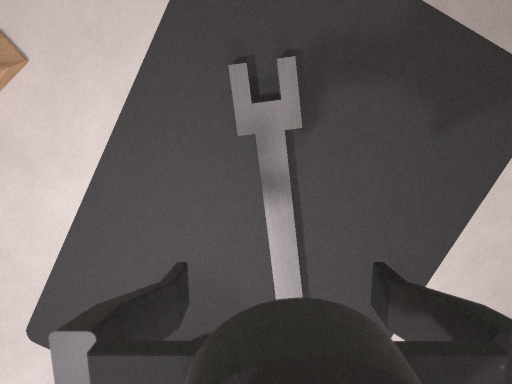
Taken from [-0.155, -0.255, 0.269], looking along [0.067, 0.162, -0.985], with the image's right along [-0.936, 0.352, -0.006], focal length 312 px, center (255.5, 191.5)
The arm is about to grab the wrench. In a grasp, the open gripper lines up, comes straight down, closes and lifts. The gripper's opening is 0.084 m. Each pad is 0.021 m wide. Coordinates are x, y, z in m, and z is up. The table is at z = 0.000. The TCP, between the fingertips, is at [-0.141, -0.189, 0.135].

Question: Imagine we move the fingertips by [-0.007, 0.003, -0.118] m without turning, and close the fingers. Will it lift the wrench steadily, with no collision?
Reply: No

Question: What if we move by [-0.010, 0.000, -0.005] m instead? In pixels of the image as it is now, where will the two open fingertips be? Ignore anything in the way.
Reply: [210, 272] and [388, 272]

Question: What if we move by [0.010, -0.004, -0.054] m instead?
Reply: [190, 242] and [324, 242]

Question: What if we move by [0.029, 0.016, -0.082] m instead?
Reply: [185, 263] and [299, 263]

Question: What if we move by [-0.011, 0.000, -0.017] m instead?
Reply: [214, 261] and [379, 261]

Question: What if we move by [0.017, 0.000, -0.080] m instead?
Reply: [190, 239] and [308, 239]

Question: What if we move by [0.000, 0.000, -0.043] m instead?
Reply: [204, 250] and [345, 250]

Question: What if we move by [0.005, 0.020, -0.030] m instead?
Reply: [205, 292] and [353, 292]

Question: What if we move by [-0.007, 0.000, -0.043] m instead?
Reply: [215, 246] and [356, 246]
